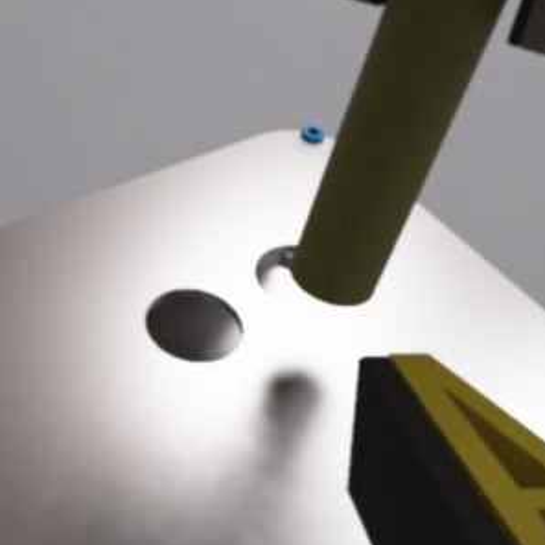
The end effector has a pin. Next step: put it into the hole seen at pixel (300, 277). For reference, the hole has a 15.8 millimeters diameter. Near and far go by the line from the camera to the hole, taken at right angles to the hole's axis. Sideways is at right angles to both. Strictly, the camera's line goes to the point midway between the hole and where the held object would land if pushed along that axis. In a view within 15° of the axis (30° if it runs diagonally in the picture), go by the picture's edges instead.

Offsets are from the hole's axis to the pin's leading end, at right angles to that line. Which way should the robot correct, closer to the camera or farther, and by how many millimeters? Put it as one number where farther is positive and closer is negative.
+12 mm
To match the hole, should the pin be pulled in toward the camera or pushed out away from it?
Pushed out
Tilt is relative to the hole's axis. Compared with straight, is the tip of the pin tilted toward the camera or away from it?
The tip is tilted 7° toward the camera.
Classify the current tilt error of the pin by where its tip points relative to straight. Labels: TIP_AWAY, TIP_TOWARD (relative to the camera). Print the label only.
TIP_TOWARD
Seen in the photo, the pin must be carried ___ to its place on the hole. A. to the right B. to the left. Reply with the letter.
B
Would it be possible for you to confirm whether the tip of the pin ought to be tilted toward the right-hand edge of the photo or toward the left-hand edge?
It ought to be tilted toward the right-hand edge.
